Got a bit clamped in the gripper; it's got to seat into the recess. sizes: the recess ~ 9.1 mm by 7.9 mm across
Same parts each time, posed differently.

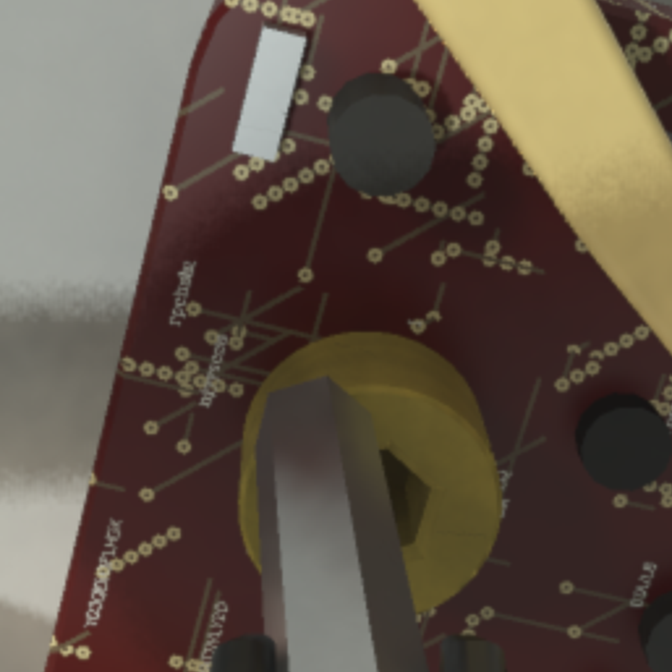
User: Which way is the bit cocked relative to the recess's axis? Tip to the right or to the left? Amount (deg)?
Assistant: left, 2°
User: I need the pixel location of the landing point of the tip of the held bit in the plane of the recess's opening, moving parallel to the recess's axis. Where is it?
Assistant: [312, 425]
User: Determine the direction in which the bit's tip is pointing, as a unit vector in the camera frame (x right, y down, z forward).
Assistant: [-0.09, -0.31, 0.95]

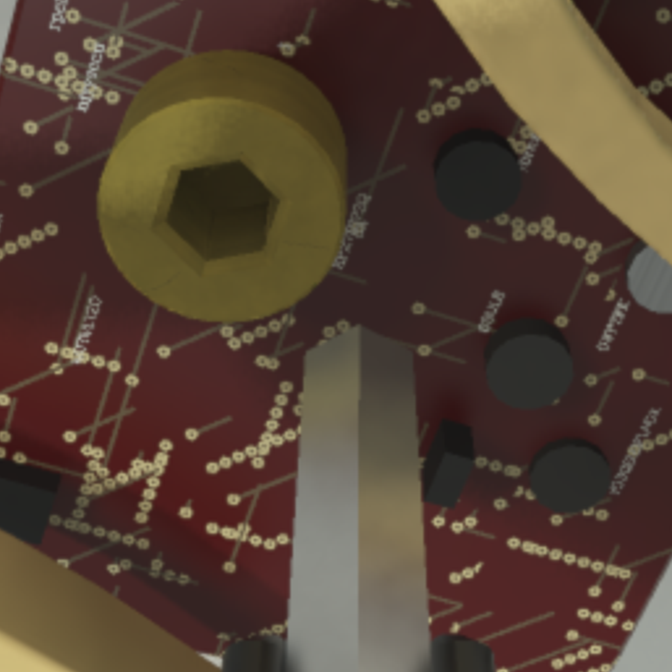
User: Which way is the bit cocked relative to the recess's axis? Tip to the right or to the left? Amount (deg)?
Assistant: 0°
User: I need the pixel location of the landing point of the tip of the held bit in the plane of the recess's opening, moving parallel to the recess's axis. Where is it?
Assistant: [358, 275]
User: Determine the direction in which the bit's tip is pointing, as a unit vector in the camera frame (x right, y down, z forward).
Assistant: [0.00, -0.44, 0.90]

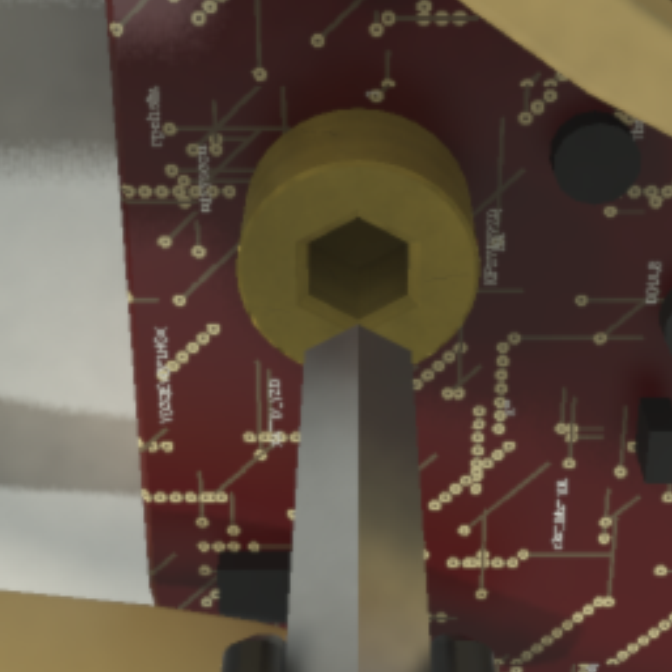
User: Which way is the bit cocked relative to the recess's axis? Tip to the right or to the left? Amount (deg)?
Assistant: 0°
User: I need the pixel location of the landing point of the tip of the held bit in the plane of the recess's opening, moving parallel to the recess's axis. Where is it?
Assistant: [358, 274]
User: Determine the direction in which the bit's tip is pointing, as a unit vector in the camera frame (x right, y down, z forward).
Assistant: [0.00, -0.44, 0.90]

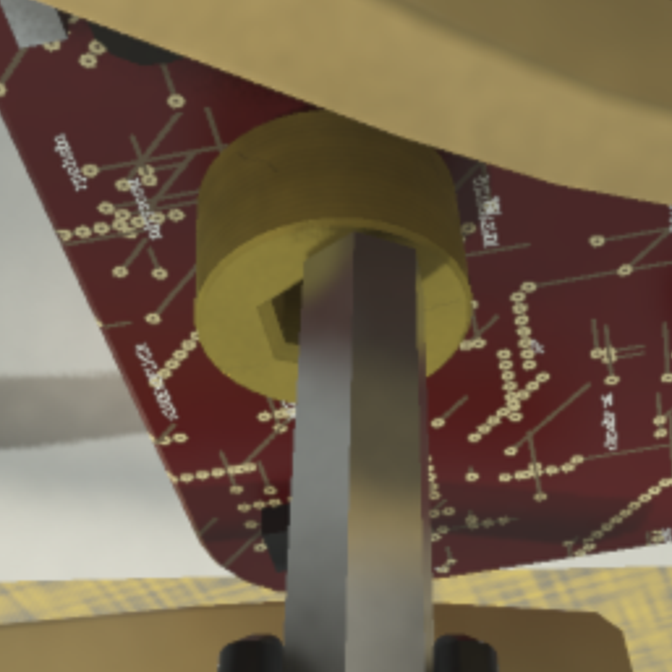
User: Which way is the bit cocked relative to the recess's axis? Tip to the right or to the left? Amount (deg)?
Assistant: right, 4°
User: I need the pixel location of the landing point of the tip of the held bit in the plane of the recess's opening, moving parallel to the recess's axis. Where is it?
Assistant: [364, 267]
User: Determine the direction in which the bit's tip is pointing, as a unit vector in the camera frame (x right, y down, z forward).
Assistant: [0.01, -0.68, 0.73]
